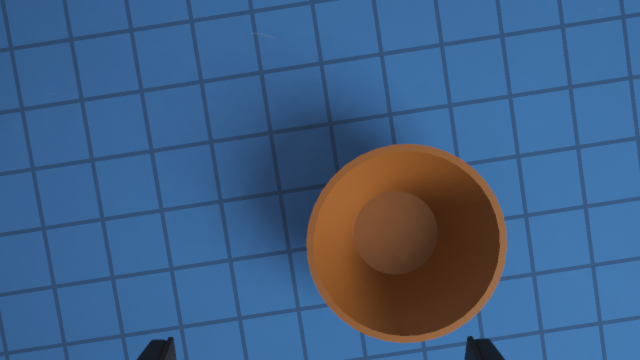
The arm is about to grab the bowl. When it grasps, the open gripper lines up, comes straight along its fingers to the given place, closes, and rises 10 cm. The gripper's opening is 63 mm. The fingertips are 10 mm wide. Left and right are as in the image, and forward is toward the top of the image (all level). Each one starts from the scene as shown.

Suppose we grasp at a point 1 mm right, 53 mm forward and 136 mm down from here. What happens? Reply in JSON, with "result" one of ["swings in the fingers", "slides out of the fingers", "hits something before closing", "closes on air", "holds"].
{"result": "closes on air"}

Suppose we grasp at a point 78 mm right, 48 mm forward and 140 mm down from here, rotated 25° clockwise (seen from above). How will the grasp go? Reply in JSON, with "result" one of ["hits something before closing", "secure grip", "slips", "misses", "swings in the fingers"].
{"result": "misses"}

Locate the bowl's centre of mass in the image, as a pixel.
(399, 237)

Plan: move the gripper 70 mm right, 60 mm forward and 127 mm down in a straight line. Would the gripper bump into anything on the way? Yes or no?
No
